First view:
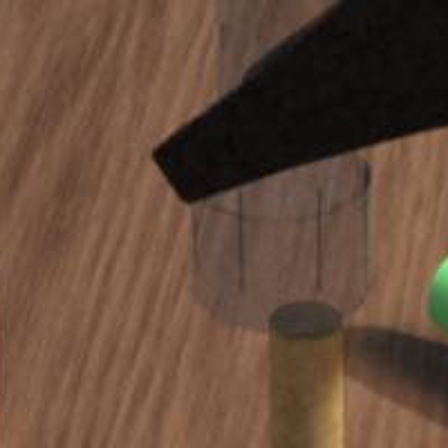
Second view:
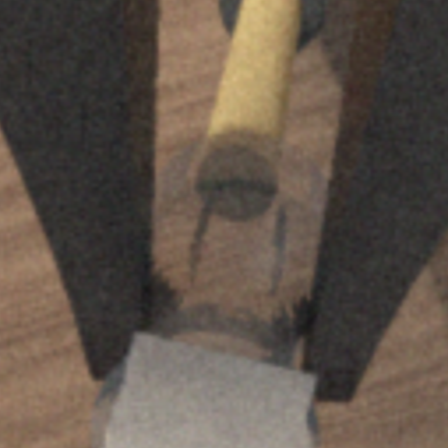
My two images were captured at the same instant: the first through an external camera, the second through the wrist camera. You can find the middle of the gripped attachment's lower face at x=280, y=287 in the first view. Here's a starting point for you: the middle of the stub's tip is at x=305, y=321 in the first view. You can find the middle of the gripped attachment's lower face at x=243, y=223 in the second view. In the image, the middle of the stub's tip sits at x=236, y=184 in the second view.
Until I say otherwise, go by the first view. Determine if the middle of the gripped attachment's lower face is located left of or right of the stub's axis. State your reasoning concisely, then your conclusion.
Leading end at x=280, y=287, stub at x=305, y=321
Gap along the axis ≈ 3.3 mm
Pushed straight on, it lands at x=281, y=319
Its miss has a component of 24.7 px left
Scale that way ≈ 11.8 px/mm
Offset = 24.7 / 11.8 = 2.1 mm
So: left

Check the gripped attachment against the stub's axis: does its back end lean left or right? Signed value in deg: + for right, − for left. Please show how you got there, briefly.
Leading end at x=280, y=287
20 mm back along its center line: x=278, y=77
If it were straight, that would be at x=278, y=77
The difference has a component of 0.0 px left
At about 12.47 px/mm, that's 0.0 / 12.47 = 0.0 mm
Its back end leans asin(0.0 / 20) = 0° that way
So: 0

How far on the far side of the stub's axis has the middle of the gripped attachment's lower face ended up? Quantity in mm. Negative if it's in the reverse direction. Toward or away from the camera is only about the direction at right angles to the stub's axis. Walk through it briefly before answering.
The first view: leading end at x=280, y=287, stub at x=305, y=321
The second view: leading end at x=243, y=223, stub at x=236, y=184
Let g be the gap along the axis, d the offset away from the first view's camera, and s the offset to the right in the first view
s ≈ -2.1 mm
In the first view it looks 2.9 mm out along the axis: 0.83 g + 0.55 d = 2.9
In the second view it looks 1.1 mm across the axis (right is positive): -0.8 d - 0.6 s = 1.1
Solving: g = 3.4 mm, d = 0.2 mm
So: 0.2
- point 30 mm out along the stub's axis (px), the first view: x=304, y=3
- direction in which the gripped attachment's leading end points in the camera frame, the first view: [0.06, 0.80, 0.60]
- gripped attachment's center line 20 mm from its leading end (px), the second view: x=224, y=330
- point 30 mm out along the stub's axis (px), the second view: x=204, y=345
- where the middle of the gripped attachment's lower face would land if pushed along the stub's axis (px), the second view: x=246, y=208
